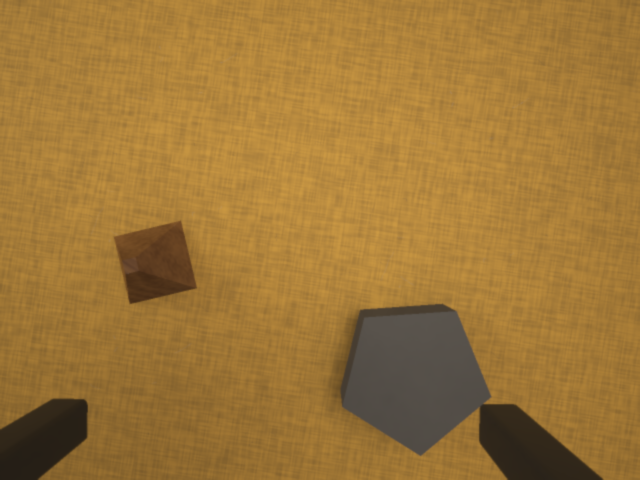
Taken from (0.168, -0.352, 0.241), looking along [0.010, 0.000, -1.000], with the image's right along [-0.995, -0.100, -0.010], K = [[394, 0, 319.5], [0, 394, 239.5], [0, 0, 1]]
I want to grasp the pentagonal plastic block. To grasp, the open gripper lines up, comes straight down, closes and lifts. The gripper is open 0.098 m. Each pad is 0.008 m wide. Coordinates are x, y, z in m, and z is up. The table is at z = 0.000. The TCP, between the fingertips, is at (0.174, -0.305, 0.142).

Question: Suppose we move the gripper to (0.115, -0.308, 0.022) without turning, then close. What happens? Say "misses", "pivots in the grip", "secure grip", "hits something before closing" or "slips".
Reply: secure grip

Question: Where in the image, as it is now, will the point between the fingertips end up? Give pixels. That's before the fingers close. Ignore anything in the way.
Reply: (410, 328)

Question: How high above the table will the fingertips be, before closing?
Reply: 0.022 m

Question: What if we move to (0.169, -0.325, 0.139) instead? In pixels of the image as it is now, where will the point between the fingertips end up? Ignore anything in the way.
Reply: (310, 344)

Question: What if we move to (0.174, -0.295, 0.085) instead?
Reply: (294, 383)
